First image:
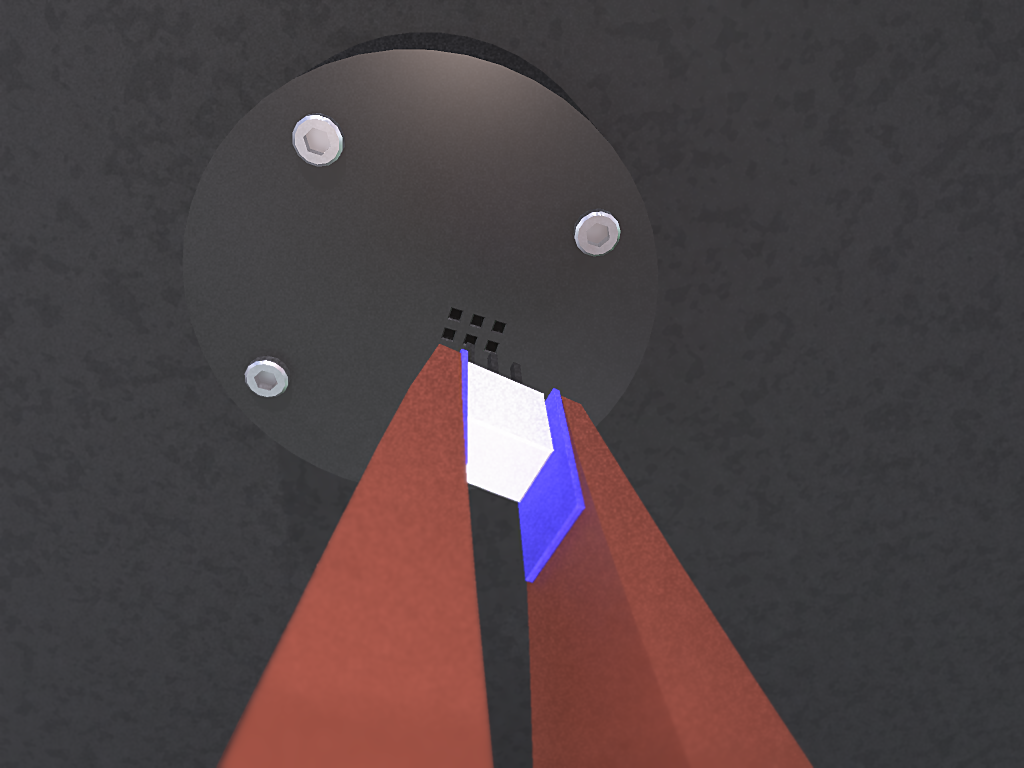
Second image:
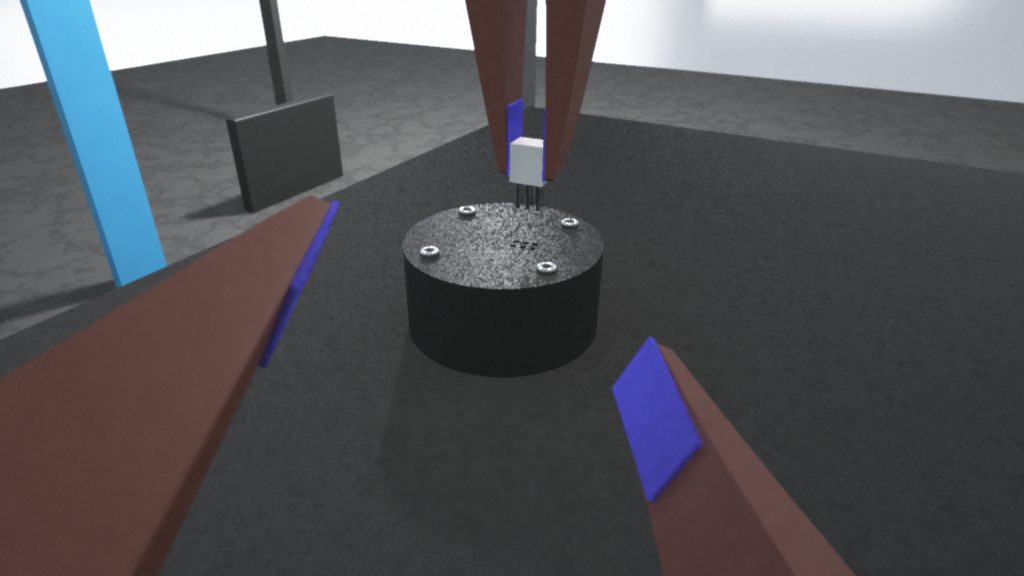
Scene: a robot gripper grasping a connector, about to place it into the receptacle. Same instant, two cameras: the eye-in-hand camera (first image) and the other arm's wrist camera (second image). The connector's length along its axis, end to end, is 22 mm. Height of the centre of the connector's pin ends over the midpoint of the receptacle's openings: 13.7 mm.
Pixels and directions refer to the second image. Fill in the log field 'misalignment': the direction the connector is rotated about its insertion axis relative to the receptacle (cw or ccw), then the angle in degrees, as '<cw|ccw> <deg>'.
cw 8

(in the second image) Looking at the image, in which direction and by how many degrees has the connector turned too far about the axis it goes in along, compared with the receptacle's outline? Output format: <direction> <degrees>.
clockwise 8

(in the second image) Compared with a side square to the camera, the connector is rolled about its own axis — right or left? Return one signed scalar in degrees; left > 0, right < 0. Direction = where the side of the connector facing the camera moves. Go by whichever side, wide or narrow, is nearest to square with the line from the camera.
22

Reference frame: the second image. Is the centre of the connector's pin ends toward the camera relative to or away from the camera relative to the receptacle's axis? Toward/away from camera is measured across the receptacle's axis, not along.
away

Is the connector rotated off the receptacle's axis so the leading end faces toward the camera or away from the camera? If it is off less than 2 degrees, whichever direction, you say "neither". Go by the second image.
neither

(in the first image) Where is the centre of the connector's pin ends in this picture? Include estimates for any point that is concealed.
(486, 366)

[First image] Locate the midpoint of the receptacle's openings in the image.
(474, 331)

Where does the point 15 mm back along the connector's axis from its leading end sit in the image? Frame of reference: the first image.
(489, 424)

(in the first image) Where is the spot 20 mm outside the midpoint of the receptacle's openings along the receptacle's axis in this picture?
(475, 396)

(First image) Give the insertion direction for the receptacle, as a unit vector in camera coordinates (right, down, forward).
[-0.05, -0.49, 0.87]

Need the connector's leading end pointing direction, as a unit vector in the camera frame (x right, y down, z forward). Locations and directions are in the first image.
[-0.05, -0.49, 0.87]

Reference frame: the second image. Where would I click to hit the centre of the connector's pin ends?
(529, 207)

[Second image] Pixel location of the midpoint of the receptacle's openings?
(524, 245)

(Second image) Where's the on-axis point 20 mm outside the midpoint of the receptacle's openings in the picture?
(525, 190)

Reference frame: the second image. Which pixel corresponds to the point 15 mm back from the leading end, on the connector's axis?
(530, 164)

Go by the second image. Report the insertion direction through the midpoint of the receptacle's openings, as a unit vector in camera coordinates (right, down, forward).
[-0.01, 0.87, 0.49]

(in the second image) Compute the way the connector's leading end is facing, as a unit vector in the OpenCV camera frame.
[-0.01, 0.87, 0.49]

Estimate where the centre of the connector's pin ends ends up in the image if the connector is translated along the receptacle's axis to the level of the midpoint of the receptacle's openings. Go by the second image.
(528, 243)

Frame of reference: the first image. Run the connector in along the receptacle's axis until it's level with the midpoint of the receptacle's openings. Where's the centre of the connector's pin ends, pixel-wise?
(484, 325)
